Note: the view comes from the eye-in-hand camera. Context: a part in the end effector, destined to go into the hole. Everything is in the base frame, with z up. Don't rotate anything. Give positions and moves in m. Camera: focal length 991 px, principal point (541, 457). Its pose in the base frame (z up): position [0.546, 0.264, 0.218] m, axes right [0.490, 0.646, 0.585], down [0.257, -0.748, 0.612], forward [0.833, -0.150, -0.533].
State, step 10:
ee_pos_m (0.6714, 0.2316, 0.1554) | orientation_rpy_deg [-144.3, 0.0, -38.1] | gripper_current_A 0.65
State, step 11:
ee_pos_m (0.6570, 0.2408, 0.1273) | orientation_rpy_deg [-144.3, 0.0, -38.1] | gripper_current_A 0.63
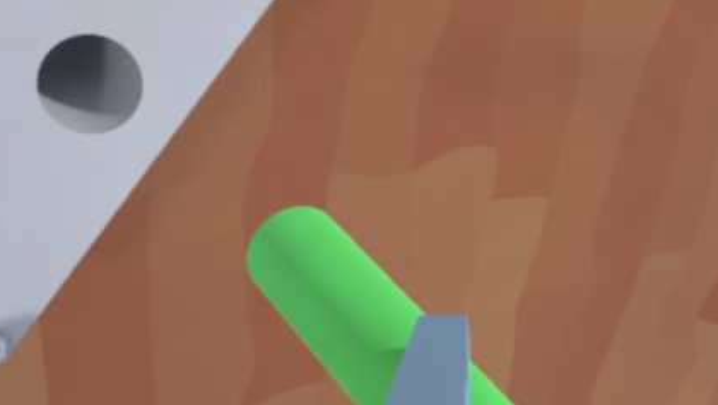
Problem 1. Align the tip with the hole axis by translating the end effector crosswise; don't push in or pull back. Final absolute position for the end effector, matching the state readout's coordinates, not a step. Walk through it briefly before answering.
Now at (0.6570, 0.2408, 0.1273)
Move by (-0.0216, -0.0018, 0.0000)
x: 0.6570 - 0.0216 = 0.6354
y: 0.2408 - 0.0018 = 0.2390
z: 0.1273 + 0.0000 = 0.1273
=> (0.6354, 0.2390, 0.1273)

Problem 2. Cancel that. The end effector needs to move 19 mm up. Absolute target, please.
(0.6570, 0.2408, 0.1463)
